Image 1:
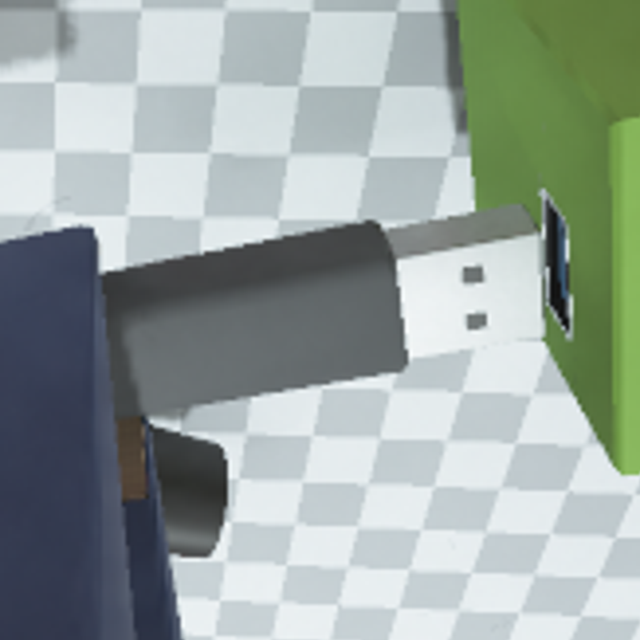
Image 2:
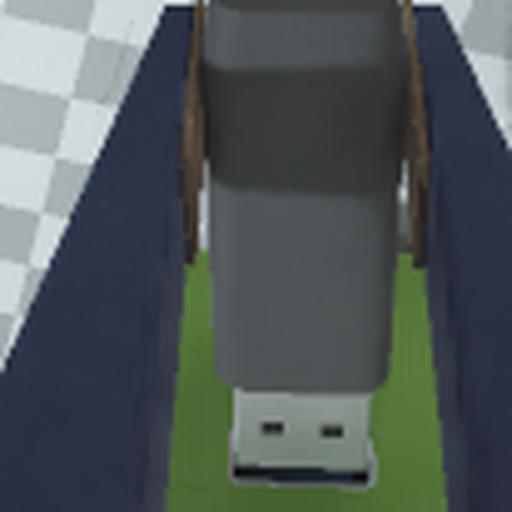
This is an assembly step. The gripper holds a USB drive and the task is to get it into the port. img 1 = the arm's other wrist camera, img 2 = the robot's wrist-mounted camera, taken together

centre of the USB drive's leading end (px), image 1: [534, 270]
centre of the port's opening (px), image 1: [556, 264]
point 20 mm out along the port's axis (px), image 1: [322, 307]
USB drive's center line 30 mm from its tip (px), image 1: [193, 331]
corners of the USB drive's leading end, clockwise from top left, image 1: [522, 200], [542, 230], [546, 337], [528, 305]
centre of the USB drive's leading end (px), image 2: [301, 447]
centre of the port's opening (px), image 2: [301, 457]
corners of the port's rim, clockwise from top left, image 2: [234, 431], [367, 436], [370, 484], [232, 479]
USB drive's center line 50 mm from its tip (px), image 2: [304, 19]
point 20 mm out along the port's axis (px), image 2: [300, 312]
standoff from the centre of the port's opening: 0.18 cm
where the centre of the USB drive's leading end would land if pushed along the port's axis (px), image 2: [301, 459]
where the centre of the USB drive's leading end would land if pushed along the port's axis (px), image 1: [557, 265]
